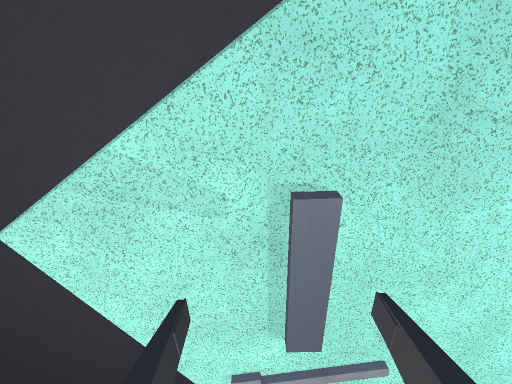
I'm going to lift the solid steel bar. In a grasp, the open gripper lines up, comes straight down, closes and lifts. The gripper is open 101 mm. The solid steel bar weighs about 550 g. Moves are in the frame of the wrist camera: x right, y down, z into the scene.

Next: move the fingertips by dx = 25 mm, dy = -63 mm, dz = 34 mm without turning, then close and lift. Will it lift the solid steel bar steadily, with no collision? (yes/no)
no

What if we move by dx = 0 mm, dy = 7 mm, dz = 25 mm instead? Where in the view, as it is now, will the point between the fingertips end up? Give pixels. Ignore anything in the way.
(276, 298)

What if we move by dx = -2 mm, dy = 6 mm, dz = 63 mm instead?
(269, 275)

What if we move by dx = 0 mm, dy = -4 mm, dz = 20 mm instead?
(277, 284)
